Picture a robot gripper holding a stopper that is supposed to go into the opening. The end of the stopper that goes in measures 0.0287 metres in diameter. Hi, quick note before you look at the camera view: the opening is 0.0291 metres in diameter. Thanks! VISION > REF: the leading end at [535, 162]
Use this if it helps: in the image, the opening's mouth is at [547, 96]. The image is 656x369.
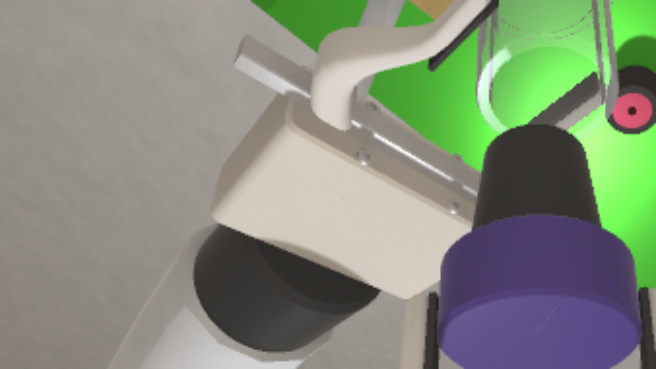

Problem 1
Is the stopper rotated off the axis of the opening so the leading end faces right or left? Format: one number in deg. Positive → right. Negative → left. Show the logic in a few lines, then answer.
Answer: Leading end at [535, 162]
30 mm back along its center line: [537, 272]
If it were straight, that would be at [537, 272]
The difference has a component of 0.0 px right
At about 4.8 px/mm, that's 0.0 / 4.8 = 0.0 mm
Its rear end leans asin(0.0 / 30) = 0° that way
Final answer: 0
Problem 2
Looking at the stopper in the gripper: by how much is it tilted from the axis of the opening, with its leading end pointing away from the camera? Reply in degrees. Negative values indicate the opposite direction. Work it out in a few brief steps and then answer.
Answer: If it were straight, the stopper would be seen about 47° from end-on
It's seen about 47° from end-on
Its rear end leans 47 - 47 = 0°
Final answer: 0
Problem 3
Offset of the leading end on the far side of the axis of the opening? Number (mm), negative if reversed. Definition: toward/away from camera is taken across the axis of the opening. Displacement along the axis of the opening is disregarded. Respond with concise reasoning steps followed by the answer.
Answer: Leading end at [535, 162], opening at [547, 96]
Gap along the axis ≈ 22.7 mm
Pushed straight in, it lands at [533, 92]
Its miss has a component of 5.0 px towards the camera
Scale that way ≈ 3.21 px/mm
Offset = 5.0 / 3.21 = 1.6 mm
Final answer: -1.6
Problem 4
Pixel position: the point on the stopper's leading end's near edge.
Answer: [533, 123]
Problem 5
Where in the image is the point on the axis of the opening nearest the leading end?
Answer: [549, 166]
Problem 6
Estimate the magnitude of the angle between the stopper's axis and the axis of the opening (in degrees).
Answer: 0 degrees
